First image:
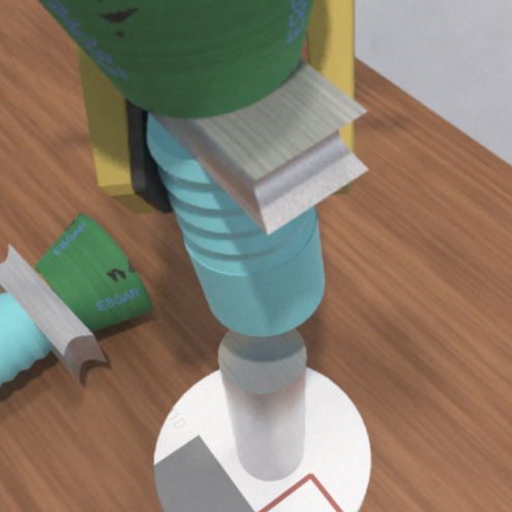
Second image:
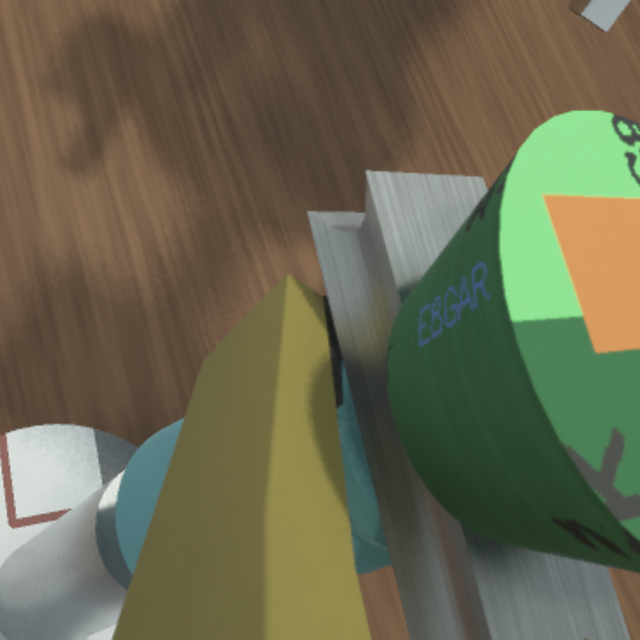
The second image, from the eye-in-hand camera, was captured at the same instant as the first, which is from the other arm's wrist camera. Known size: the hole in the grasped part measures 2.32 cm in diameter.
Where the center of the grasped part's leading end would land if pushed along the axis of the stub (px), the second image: [140, 548]
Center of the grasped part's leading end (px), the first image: [265, 285]
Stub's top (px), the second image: [160, 527]
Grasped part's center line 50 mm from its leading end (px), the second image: [412, 431]
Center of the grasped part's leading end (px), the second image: [199, 515]
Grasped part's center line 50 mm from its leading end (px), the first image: [224, 119]
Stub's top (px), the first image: [262, 353]
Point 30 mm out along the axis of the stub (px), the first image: [256, 287]
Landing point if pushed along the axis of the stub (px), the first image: [269, 338]
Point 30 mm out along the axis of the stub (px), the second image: [237, 482]

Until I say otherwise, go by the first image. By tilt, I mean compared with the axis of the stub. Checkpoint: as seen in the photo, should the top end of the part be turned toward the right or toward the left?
right

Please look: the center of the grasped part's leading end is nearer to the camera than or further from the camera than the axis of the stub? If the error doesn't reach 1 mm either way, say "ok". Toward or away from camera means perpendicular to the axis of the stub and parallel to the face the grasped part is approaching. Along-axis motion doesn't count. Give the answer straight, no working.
Further

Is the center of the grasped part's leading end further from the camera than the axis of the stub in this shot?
Yes

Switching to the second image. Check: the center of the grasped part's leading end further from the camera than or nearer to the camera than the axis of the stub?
Nearer
